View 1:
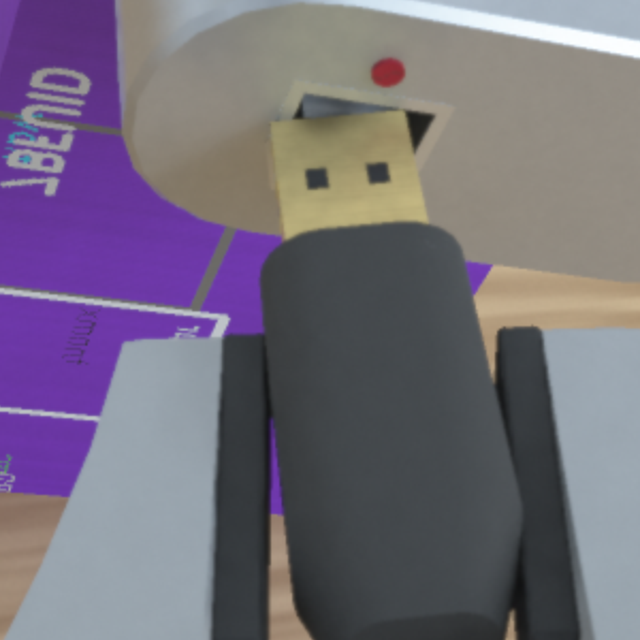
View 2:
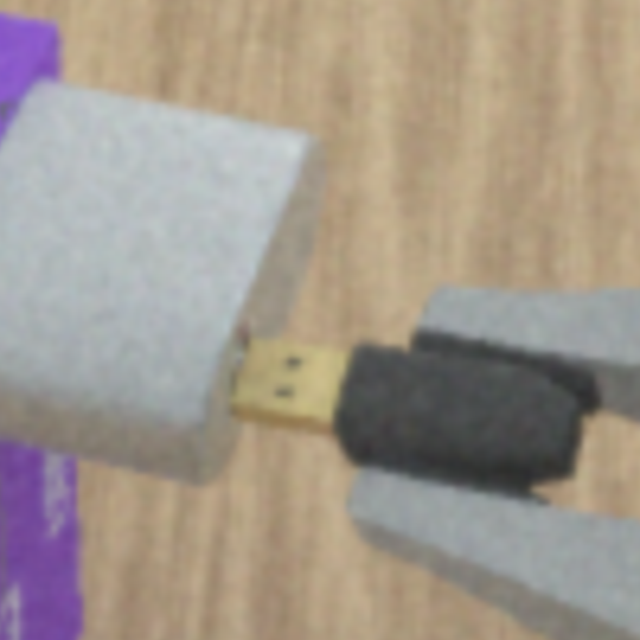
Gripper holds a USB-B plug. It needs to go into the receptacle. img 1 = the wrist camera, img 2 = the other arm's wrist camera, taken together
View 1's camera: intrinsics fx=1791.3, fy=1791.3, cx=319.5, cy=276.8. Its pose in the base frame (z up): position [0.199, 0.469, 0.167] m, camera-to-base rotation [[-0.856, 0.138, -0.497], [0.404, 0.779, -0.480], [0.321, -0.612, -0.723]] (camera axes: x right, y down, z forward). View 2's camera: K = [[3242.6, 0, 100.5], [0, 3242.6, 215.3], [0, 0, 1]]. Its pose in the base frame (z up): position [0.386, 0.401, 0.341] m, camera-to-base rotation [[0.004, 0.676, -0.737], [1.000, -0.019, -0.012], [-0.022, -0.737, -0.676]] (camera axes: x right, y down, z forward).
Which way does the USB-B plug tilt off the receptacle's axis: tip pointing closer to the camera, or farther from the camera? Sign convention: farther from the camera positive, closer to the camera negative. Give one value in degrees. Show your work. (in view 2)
If it were straight, the USB-B plug would be seen about 79° from end-on
It's seen about 72° from end-on
Its tail end leans 79 - 72 = 7° closer to the camera, so its tip points farther from the camera
So: +7

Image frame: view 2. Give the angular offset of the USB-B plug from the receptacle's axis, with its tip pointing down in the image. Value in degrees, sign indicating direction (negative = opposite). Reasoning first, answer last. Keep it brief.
Tip at (245,384)
30 mm back along its center line: (517,430)
If it were straight, that would be at (520,445)
The difference has a component of 14.9 px up in the image
At about 9.61 px/mm, that's 14.9 / 9.61 = 1.6 mm
Its tail end leans asin(1.6 / 30) = 3° that way, so its tip points down in the image
So: +3

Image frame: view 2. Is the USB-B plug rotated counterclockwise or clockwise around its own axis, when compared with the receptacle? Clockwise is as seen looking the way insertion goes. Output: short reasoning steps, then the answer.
Across its tip, its midline runs from (235,417) to (255,351)
Matched to the receptacle, that would run from (233,410) to (257,359)
So it's rolled about 20° counterclockwise
So: counterclockwise
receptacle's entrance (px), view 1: (349,146)
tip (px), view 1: (338,159)
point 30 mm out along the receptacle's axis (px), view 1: (418,583)
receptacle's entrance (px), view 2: (241,375)
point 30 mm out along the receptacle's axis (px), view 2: (516,436)
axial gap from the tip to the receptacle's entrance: 0.6 mm
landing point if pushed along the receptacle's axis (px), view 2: (240,383)
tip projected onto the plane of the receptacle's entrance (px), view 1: (337,152)

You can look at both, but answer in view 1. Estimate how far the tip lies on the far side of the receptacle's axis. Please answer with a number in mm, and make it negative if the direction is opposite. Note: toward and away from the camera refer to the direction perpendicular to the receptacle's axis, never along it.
+0.4
